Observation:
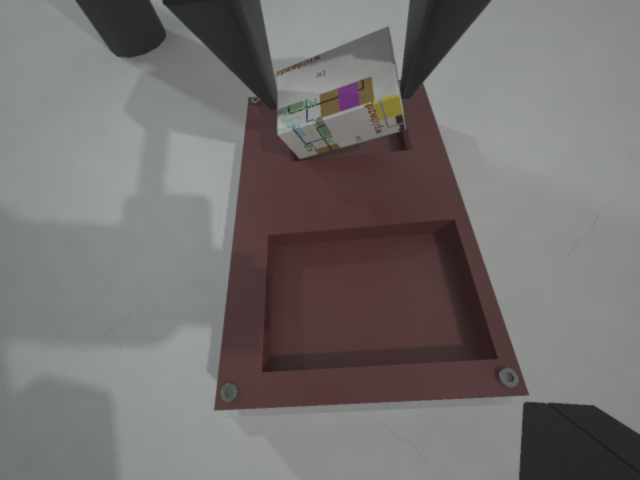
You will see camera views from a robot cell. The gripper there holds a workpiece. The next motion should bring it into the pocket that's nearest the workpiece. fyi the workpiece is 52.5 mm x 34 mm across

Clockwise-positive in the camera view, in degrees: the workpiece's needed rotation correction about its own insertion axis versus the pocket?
-3°
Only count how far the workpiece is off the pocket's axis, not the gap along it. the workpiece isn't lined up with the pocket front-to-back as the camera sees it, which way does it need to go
back, away from the camera
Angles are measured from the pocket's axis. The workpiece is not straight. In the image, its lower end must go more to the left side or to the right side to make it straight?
left
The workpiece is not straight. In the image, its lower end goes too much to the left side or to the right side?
right
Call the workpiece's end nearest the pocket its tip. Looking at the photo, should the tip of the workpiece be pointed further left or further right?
It should be pointed further left.
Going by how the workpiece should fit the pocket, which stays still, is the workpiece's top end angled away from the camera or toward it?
The top end is angled 14 degrees toward the camera.
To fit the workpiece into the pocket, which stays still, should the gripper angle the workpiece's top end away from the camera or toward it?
Angle the top end 14 degrees away from the camera.
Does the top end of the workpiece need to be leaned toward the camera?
No
